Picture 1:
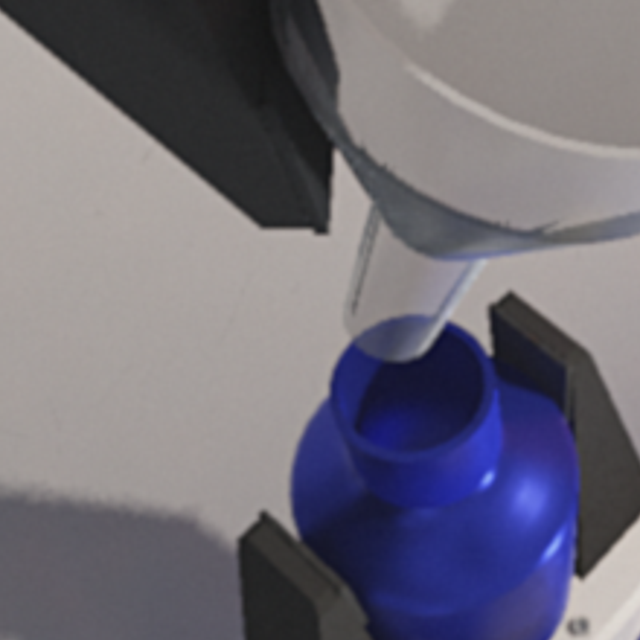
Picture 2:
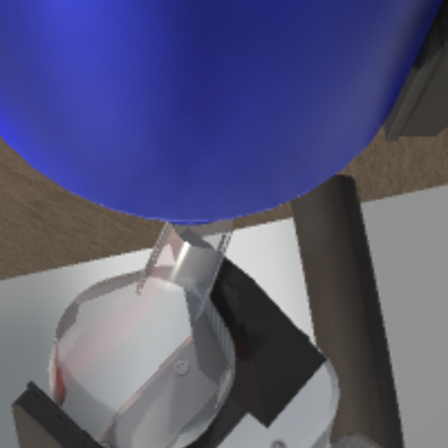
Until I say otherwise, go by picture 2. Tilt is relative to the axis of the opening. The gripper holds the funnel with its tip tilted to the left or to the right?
The tip is tilted to the right.
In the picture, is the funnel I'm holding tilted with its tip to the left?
No
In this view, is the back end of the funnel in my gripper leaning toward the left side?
Yes
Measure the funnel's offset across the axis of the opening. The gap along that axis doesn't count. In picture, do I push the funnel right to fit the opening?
No
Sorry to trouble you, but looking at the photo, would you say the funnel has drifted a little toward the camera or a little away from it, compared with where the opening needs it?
toward
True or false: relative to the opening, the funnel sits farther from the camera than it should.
False
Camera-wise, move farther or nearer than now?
Farther
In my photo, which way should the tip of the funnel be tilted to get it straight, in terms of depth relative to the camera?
Toward the camera
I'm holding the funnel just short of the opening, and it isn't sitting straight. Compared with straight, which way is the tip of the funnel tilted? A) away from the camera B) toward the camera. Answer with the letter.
A
